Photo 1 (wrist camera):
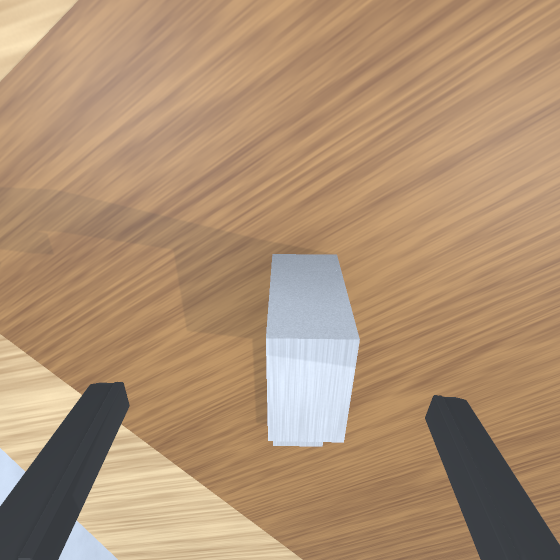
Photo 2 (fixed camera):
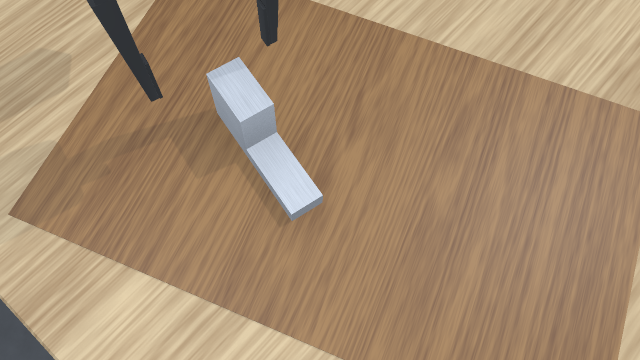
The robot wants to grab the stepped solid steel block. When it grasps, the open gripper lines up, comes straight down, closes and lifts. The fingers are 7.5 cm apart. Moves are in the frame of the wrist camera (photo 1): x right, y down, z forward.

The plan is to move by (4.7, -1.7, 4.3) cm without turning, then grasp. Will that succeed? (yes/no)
no
